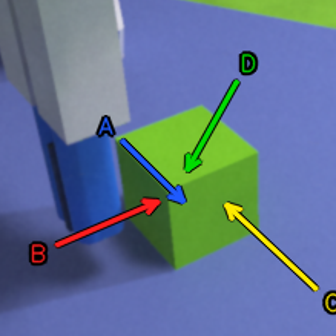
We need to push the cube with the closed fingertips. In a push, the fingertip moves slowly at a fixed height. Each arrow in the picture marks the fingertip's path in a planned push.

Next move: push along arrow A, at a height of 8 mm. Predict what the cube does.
It slides along with almost no turn.
